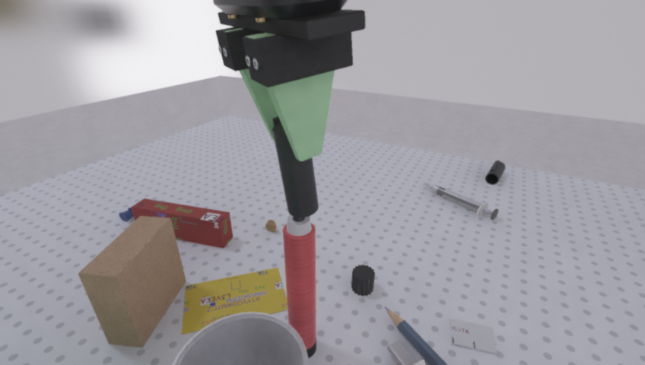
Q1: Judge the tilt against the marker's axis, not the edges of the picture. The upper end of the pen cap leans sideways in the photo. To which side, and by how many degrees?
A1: Left, 6°
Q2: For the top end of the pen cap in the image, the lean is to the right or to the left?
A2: left
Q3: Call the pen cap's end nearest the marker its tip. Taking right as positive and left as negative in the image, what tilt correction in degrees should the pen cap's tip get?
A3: -6°
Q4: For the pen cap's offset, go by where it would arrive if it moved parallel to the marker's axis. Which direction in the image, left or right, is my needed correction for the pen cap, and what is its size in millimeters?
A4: Left, 2.9 mm
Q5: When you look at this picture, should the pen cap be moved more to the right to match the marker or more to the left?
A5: left
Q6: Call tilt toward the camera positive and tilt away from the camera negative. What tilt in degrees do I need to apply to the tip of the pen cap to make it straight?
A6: +4°
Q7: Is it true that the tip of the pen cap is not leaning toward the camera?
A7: Yes
